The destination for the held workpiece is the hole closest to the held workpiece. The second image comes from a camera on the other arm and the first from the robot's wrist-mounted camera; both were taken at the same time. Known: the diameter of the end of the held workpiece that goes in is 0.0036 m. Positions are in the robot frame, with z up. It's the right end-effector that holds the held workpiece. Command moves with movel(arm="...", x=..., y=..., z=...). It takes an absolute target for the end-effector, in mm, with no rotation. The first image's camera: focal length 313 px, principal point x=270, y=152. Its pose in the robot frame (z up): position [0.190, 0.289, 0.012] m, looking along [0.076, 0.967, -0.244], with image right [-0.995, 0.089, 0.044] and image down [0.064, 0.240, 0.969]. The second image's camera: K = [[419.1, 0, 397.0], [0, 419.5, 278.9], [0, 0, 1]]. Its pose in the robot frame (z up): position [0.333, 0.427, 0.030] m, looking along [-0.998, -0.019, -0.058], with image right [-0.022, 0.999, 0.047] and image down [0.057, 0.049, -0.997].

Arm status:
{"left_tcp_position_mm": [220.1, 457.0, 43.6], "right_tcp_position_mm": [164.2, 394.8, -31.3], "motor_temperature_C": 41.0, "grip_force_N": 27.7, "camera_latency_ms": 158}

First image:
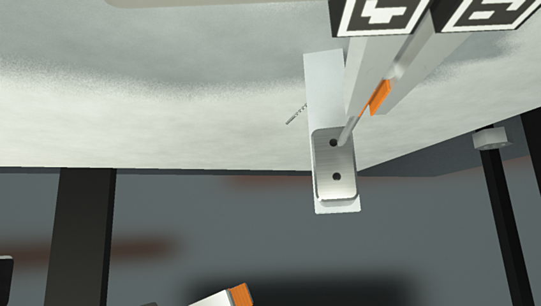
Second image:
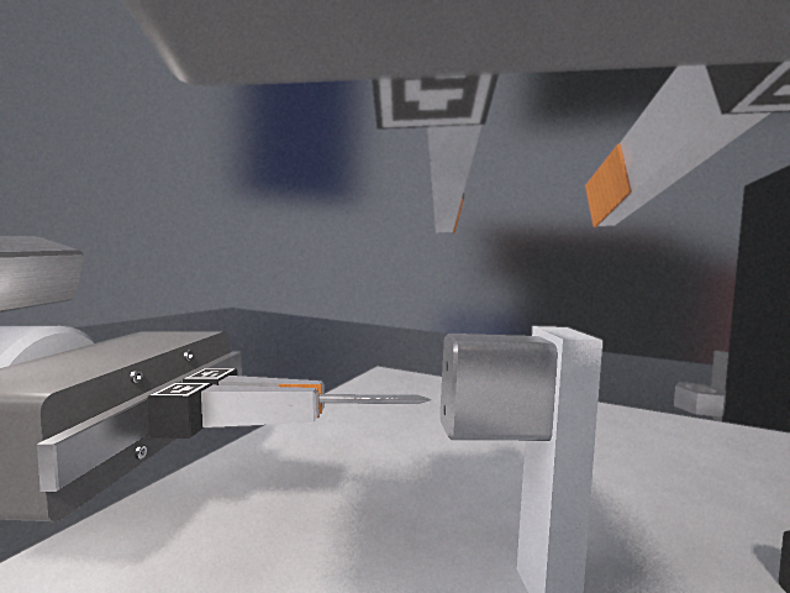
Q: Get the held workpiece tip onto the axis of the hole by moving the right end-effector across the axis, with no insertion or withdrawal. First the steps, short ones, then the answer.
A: Now at [164.2, 394.8, -31.3]
Move by [2.3, 0.2, -3.3]
x: 164.2 + 2.3 = 166.5
y: 394.8 + 0.2 = 395.0
z: -31.3 - 3.3 = -34.6
Answer: movel(arm="right", x=166.5, y=395.0, z=-34.6)
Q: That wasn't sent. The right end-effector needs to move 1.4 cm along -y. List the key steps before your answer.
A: Now at [164.2, 394.8, -31.3]
Move by [0.0, -14.0, 0.0]
x: 164.2 + 0.0 = 164.2
y: 394.8 - 14.0 = 380.8
z: -31.3 + 0.0 = -31.3
Answer: movel(arm="right", x=164.2, y=380.8, z=-31.3)
